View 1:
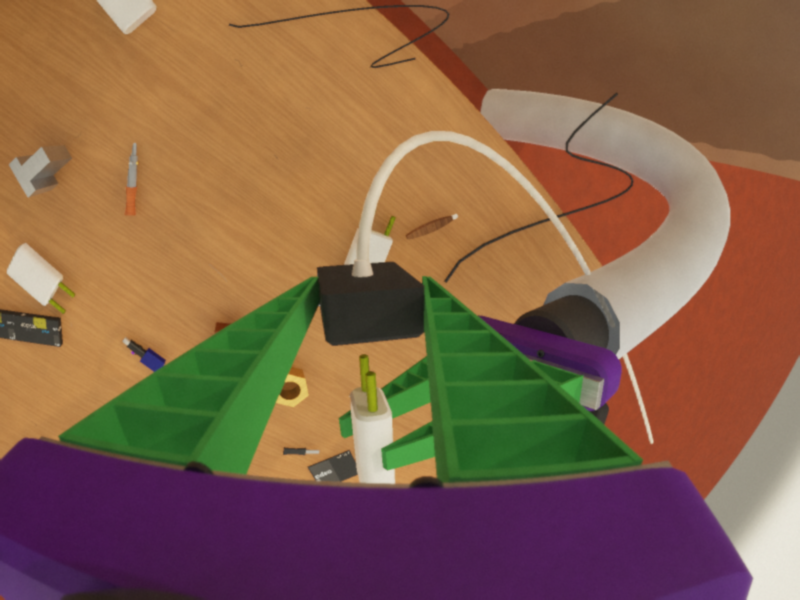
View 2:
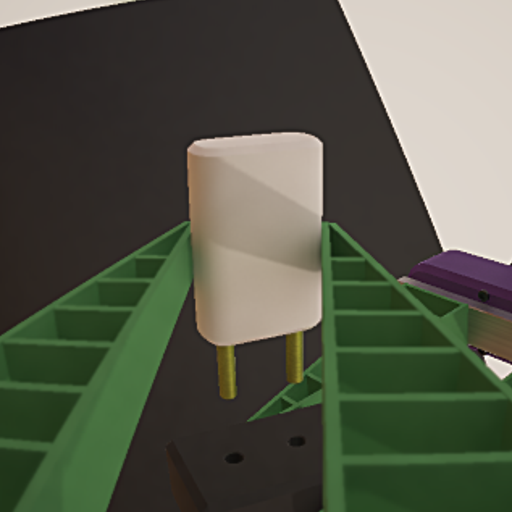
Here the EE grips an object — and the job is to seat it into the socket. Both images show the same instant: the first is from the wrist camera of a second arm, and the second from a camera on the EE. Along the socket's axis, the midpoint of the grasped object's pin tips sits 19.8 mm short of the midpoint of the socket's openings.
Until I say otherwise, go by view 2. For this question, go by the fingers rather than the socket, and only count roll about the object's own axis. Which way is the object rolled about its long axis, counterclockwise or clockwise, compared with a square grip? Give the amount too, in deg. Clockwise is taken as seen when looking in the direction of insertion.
27° counterclockwise
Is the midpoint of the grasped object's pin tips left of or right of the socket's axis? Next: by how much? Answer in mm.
0.3 mm left
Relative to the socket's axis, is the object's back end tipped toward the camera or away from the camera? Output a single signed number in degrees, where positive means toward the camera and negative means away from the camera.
0
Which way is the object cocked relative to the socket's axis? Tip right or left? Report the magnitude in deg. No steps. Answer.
0°
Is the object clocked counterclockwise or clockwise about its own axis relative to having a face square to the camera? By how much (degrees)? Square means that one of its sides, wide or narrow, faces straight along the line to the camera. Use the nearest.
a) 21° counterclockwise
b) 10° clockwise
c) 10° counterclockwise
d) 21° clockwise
a
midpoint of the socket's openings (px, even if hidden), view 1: x=364, y=320
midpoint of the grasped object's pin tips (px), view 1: x=366, y=363
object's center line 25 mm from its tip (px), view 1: x=370, y=413
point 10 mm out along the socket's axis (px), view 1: x=365, y=342
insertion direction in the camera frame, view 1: [-0.02, -0.96, -0.27]
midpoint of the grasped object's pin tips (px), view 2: x=262, y=388
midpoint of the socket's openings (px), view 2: x=265, y=449
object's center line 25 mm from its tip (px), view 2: x=259, y=302
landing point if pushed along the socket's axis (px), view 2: x=264, y=449
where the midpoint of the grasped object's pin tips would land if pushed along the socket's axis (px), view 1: x=364, y=319
